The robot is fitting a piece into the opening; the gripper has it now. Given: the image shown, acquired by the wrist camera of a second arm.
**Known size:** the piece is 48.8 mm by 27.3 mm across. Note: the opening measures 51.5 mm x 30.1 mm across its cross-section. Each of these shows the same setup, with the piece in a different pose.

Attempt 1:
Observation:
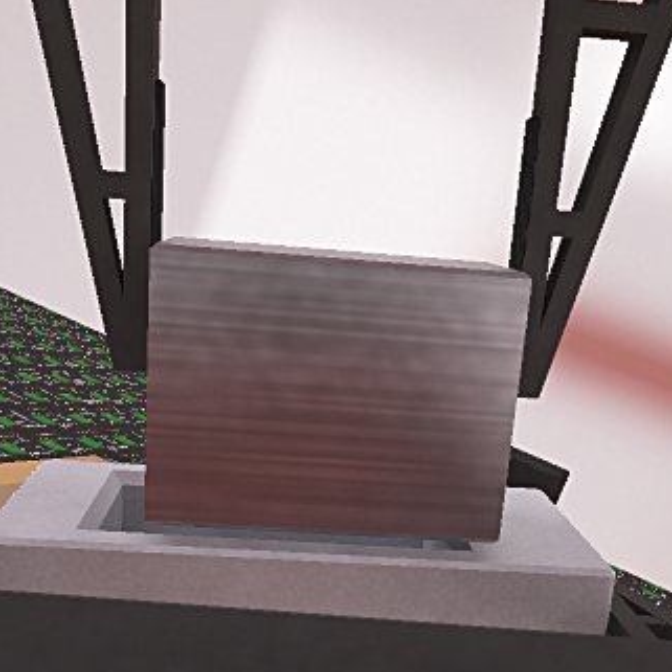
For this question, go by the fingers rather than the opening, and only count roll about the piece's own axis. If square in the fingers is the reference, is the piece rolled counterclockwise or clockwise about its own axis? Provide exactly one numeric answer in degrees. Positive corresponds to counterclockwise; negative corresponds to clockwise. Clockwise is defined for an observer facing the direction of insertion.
0.0
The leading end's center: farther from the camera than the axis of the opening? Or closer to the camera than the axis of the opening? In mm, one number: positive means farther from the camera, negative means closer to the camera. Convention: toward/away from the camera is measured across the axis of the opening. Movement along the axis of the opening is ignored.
-6.1

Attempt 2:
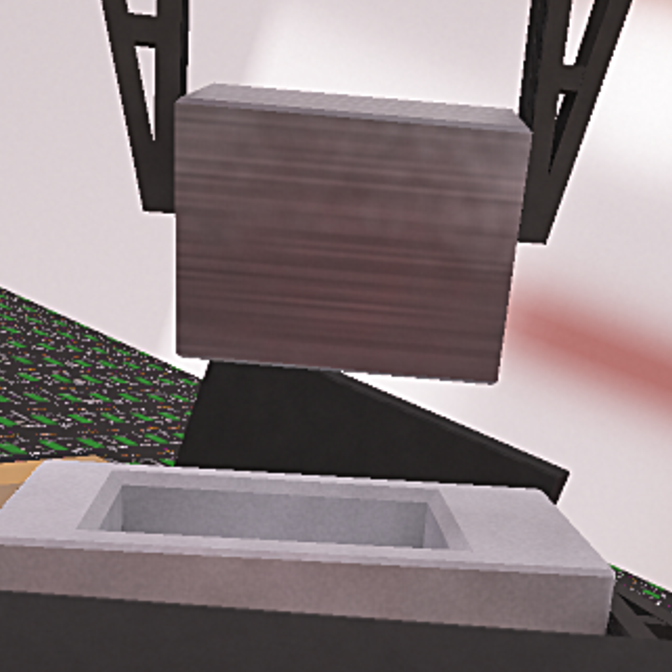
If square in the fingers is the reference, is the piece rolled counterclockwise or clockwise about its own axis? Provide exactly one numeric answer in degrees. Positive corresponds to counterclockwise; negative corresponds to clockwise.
-12.1
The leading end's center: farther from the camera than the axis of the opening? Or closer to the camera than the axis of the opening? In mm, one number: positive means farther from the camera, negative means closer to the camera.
15.4
